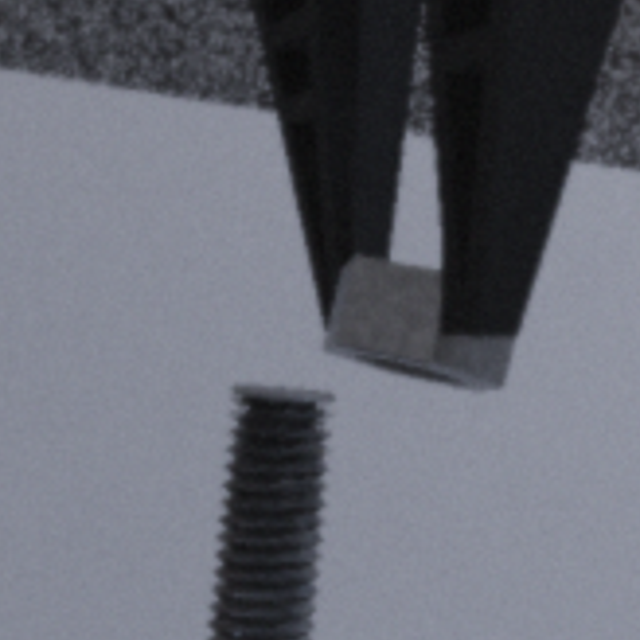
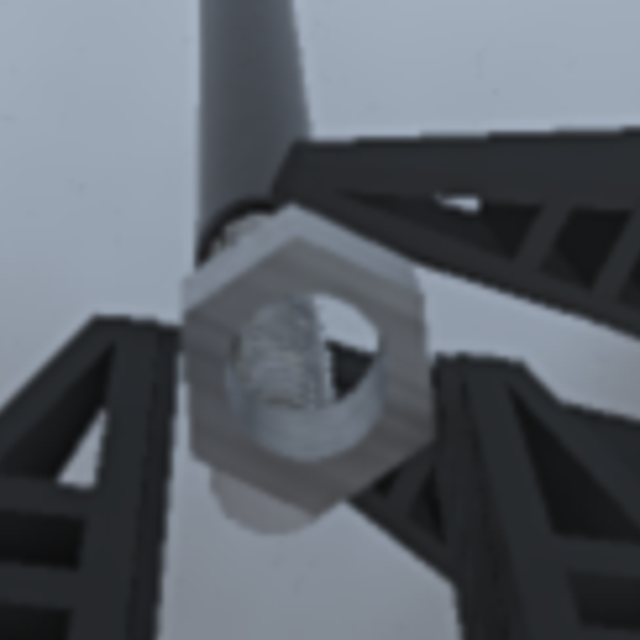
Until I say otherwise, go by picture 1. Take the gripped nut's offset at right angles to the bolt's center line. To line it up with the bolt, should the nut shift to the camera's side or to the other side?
the camera's side
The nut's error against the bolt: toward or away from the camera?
Away
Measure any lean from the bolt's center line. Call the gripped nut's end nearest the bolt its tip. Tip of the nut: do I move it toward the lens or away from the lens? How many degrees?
Away from the lens, 6°
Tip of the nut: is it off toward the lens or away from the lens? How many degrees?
Toward the lens, 6°
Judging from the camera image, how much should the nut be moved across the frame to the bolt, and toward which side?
11.4 mm toward the left
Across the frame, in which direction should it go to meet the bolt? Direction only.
left
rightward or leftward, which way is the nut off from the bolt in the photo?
rightward
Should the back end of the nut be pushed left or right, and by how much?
Left, 9°
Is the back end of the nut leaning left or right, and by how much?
Right, 9°
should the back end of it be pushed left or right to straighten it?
left
